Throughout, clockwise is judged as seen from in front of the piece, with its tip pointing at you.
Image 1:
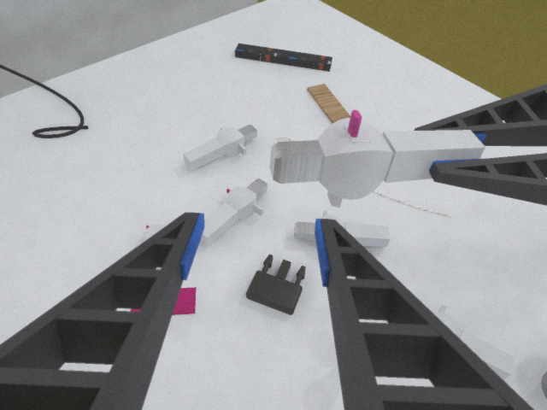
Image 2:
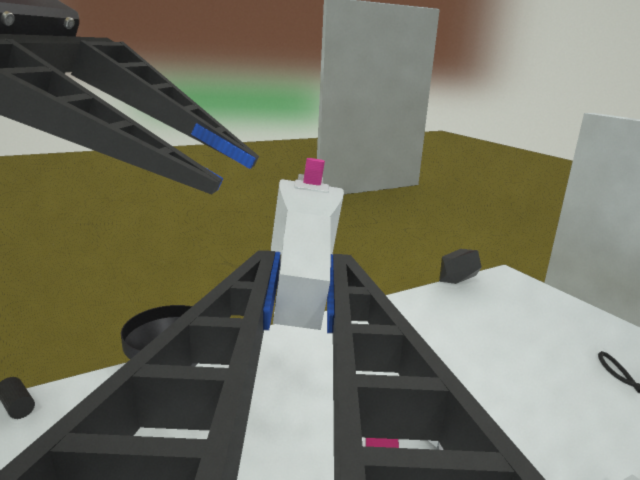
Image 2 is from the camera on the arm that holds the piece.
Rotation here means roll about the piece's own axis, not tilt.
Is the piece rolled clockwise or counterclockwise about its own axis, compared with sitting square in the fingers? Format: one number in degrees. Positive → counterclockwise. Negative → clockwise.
6

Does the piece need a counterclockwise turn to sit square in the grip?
no
